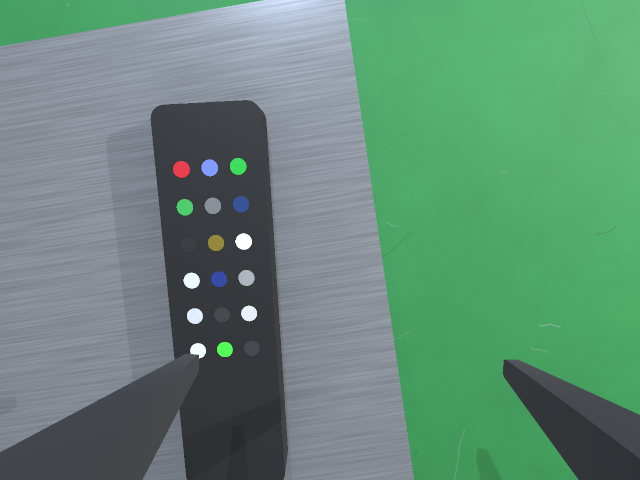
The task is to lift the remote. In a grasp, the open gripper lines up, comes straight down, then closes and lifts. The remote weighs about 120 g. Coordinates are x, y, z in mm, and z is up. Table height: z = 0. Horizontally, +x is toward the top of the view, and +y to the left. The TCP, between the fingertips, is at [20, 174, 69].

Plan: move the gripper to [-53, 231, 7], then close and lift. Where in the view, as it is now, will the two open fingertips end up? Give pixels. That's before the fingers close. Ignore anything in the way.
[123, 452] and [327, 456]

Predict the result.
It's held firmly, and lifts cleanly.

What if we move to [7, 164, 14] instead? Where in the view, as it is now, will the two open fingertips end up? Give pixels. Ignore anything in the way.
[254, 340] and [475, 344]

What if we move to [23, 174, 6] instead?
[235, 302] and [450, 305]

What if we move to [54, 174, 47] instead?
[211, 250] and [484, 254]

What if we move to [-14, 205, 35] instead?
[148, 407] and [389, 411]

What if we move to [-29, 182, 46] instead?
[198, 458] and [451, 462]

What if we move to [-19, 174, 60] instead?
[210, 455] and [486, 460]

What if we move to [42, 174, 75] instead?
[190, 302] and [515, 307]
